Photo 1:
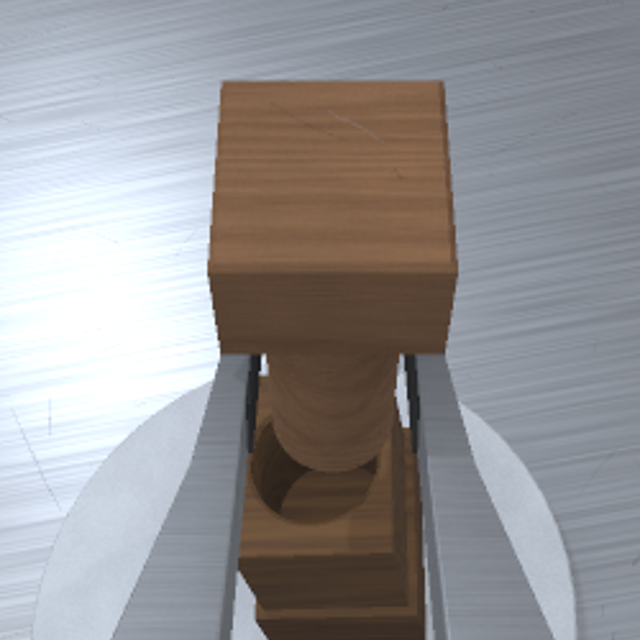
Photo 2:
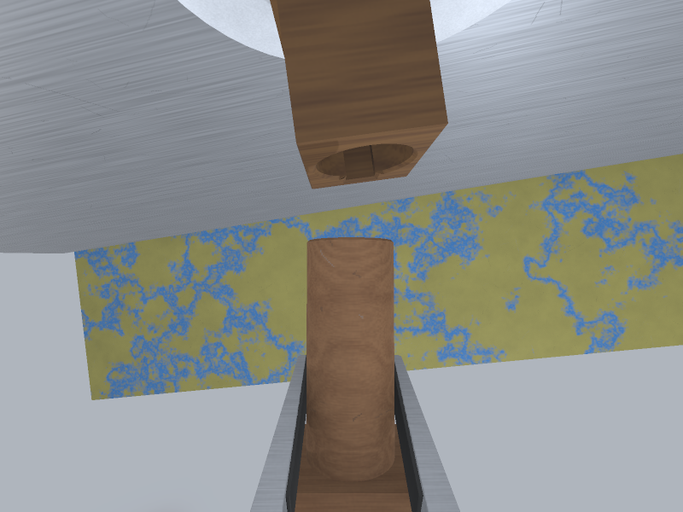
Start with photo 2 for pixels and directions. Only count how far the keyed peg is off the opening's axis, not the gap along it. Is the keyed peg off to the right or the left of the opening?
It's off to the left.
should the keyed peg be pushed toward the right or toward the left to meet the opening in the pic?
toward the right
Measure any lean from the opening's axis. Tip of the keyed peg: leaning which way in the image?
Right
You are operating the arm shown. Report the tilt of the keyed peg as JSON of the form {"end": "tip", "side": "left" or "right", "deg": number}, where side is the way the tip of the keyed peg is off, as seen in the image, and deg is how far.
{"end": "tip", "side": "right", "deg": 8}
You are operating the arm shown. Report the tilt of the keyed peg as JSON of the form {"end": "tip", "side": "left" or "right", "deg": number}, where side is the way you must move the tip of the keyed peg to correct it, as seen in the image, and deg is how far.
{"end": "tip", "side": "left", "deg": 8}
